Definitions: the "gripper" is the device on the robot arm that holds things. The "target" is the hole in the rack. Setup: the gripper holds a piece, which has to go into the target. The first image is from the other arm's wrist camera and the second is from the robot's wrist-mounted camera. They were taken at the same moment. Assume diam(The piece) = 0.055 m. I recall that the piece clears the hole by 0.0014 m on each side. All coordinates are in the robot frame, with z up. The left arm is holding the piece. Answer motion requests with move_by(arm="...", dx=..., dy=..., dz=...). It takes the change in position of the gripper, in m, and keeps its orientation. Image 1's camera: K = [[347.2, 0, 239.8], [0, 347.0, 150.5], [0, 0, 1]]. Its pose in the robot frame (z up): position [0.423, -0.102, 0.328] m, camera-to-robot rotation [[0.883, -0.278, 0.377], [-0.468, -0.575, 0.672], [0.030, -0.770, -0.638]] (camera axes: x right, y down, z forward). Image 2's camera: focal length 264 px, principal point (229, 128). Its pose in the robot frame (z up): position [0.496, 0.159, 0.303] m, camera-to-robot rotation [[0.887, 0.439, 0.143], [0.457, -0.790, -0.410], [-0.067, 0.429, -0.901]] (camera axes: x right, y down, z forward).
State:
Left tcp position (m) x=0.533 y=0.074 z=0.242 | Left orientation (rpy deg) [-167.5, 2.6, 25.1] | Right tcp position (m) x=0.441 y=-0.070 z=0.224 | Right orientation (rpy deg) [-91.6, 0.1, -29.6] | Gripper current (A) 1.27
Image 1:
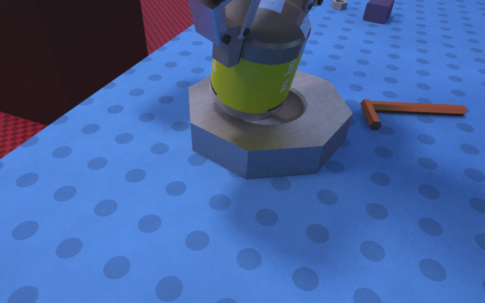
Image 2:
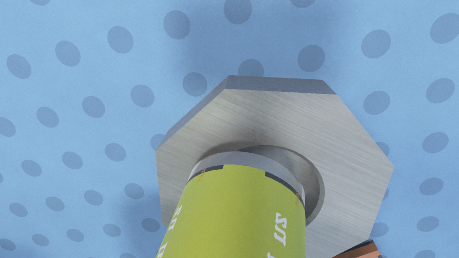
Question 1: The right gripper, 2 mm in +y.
move_by(arm="right", dx=0.000, dy=0.002, dz=0.000)

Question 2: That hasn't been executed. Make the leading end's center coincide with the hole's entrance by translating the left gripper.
move_by(arm="left", dx=0.013, dy=-0.004, dz=-0.007)
